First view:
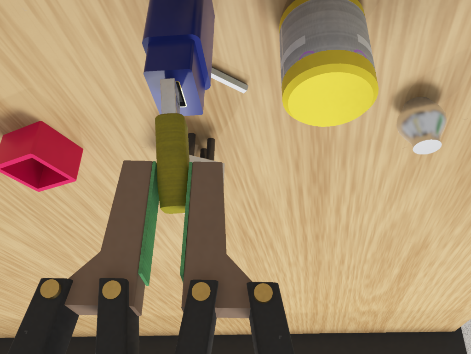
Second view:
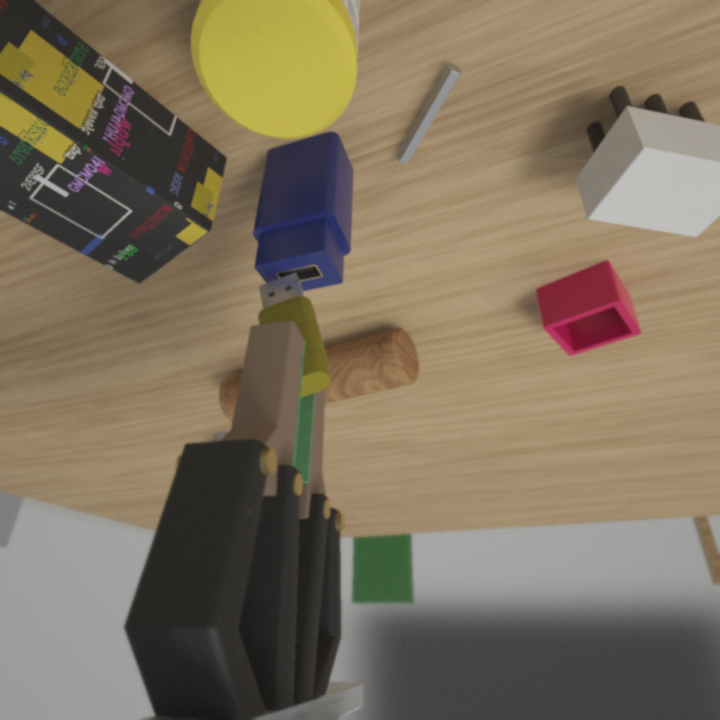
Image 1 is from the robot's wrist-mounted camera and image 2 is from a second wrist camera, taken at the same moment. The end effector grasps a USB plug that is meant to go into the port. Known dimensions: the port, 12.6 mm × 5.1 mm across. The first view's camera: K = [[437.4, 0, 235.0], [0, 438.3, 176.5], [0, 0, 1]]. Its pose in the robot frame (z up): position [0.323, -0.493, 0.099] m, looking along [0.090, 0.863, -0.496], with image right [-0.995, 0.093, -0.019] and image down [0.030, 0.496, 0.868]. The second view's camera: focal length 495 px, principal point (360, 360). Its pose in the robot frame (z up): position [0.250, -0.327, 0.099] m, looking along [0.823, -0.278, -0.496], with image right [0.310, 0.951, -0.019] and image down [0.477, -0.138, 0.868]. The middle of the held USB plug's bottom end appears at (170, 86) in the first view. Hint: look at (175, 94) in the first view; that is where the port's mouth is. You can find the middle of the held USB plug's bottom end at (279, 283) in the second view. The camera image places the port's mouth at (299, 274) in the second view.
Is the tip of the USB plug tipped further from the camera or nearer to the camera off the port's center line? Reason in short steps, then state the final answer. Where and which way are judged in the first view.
If it were straight, the USB plug would be seen about 49° from end-on
It's seen about 65° from end-on
Its back end leans 65 - 49 = 16° further from the camera, so its tip points nearer to the camera
Final answer: nearer
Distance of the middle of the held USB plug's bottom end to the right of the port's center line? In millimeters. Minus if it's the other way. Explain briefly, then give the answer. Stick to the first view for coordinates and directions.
Tip at (170, 86), port at (175, 94)
Gap along the axis ≈ 2.0 mm
Pushed straight in, it lands at (170, 81)
Its miss has a component of 5.9 px to the left
Scale that way ≈ 3.09 px/mm
Offset = 5.9 / 3.09 = 1.9 mm
Final answer: -1.9
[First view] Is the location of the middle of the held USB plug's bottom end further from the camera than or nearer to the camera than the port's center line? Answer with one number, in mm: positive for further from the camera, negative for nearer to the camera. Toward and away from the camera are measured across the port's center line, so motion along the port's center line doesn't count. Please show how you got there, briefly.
The first view: tip at (170, 86), port at (175, 94)
The second view: tip at (279, 283), port at (299, 274)
Let g be the gap along the axis, d the offset away from the first view's camera, and s the offset to the right in the first view
s ≈ -1.9 mm
In the first view it looks -2.3 mm out along the axis: 0.77 g + 0.64 d + 0.01 s = -2.3
In the second view it looks -5.6 mm across the axis (right is positive): 0.98 d - 0.19 s = -5.6
Solving: g = 2.1 mm, d = -6.1 mm
Final answer: -6.1
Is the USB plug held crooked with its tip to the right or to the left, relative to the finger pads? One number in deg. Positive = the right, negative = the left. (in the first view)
-6
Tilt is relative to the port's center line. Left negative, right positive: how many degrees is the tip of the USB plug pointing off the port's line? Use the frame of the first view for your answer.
-9°
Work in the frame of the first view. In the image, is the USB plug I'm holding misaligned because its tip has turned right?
No
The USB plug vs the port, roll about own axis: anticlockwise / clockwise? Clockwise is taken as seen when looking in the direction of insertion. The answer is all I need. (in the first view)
clockwise
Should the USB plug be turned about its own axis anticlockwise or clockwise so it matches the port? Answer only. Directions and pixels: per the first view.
anticlockwise
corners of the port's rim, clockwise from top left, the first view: (162, 82), (178, 81), (186, 106), (171, 107)
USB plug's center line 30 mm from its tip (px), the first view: (174, 177)
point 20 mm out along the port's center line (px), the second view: (293, 330)
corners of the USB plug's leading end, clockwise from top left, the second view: (258, 285), (295, 272), (300, 282), (264, 295)
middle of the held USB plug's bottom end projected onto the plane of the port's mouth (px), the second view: (280, 278)
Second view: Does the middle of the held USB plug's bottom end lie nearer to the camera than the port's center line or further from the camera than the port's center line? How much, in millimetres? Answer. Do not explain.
further, 3.2 mm
